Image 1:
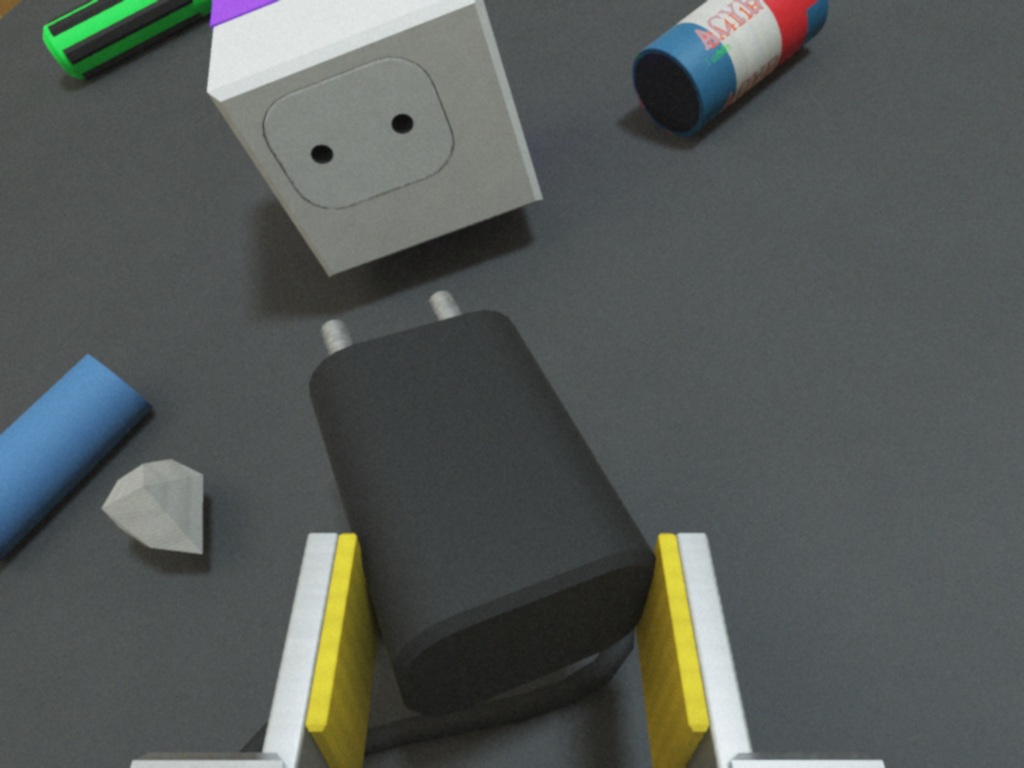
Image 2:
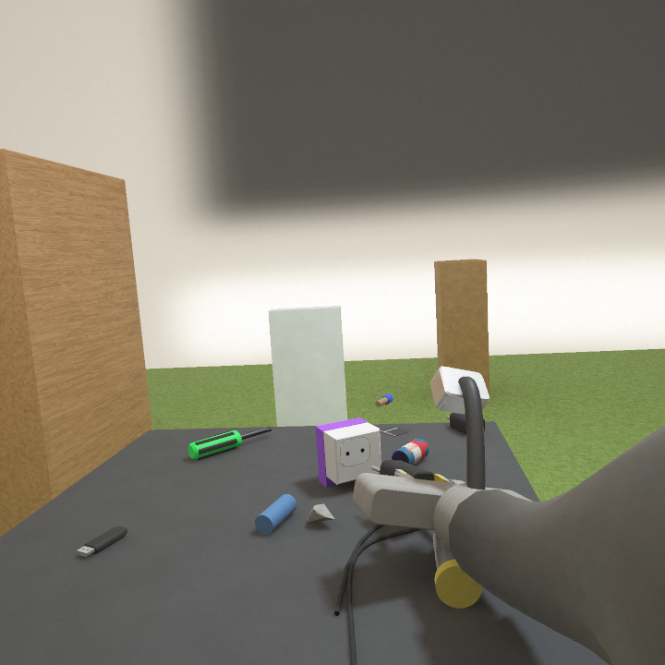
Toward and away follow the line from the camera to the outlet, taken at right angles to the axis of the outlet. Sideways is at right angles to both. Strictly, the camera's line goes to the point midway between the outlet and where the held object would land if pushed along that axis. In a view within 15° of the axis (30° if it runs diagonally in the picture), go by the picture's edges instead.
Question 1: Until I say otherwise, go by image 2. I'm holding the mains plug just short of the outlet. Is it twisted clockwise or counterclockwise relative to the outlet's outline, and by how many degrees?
Clockwise, 16 degrees.
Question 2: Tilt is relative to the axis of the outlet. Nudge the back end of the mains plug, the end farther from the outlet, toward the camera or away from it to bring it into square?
Toward the camera
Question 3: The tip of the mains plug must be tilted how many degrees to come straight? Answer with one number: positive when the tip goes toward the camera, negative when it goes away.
-9°
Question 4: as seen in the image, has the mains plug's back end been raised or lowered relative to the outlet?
it's been raised.
